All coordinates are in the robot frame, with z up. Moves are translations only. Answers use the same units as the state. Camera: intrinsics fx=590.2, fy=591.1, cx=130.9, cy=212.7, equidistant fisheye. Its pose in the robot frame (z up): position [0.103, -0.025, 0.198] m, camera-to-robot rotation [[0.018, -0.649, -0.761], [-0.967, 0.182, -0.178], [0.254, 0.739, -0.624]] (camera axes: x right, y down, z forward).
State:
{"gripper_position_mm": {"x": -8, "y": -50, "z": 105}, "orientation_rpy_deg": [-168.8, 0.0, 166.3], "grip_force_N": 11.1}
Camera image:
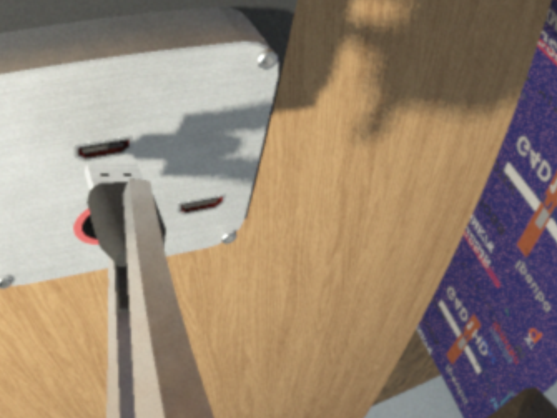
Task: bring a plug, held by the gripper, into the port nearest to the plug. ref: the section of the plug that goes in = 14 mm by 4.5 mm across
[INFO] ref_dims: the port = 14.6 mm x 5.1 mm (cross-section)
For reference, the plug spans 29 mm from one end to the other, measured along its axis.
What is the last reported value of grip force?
11.1 N
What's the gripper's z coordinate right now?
105
